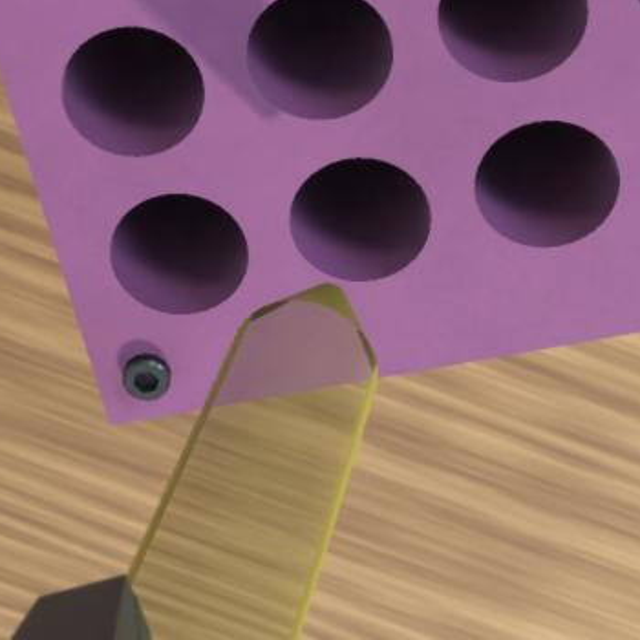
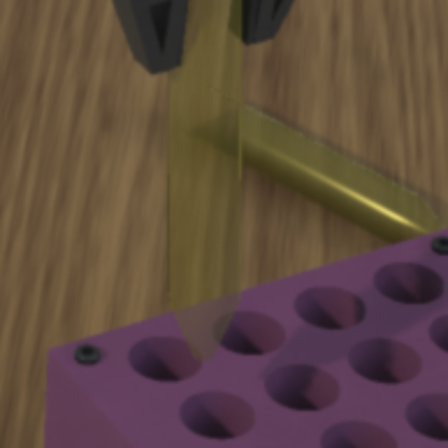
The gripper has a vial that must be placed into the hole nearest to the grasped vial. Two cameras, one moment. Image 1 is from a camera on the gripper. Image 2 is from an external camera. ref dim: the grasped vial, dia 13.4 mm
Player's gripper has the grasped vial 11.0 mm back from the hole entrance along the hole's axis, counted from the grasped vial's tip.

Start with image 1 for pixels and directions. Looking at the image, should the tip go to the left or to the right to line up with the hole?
right

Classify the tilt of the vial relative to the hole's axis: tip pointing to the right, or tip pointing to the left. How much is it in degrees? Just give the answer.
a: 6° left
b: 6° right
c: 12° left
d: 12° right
d

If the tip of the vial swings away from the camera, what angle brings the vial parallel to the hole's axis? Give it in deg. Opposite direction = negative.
-2

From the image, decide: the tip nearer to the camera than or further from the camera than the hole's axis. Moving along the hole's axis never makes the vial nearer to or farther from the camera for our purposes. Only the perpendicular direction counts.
further

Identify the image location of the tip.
(329, 298)

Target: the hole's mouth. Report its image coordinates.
(360, 220)

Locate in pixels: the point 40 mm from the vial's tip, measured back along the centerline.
(228, 564)

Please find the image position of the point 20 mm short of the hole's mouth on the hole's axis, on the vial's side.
(369, 330)

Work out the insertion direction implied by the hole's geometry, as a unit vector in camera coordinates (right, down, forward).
[0.07, -0.38, 0.92]

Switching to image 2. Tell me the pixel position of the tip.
(203, 357)

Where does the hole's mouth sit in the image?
(217, 415)

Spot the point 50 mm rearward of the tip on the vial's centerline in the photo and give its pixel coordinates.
(204, 99)

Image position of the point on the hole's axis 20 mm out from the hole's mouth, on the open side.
(223, 325)

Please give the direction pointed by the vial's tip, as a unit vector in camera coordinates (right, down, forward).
[0.02, 0.98, 0.21]

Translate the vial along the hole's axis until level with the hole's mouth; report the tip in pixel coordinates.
(200, 405)

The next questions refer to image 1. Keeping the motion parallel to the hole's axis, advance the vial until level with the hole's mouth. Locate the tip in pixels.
(326, 239)

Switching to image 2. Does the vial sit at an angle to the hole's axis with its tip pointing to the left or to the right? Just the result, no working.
right

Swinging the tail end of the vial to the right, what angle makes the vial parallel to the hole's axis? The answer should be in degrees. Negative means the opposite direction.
4

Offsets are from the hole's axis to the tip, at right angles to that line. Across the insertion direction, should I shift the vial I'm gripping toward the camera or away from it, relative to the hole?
I should shift it toward the camera.
